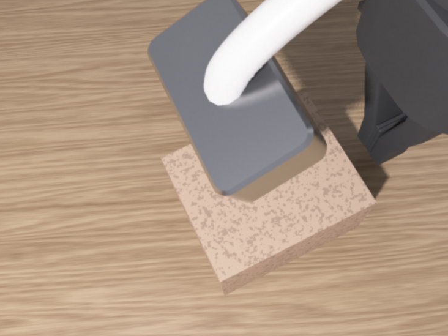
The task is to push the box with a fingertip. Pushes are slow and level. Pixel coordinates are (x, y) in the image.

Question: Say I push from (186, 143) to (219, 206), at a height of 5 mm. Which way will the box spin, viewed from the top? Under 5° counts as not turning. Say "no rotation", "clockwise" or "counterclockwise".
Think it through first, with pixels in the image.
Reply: In the image, it goes mostly down.
The center of mass is at (264, 194). Projected to the push's height, it's at (263, 205).
The push's line passes left of the center of mass.
Pushing down, left of the center of mass, turns it counterclockwise.
Answer: counterclockwise
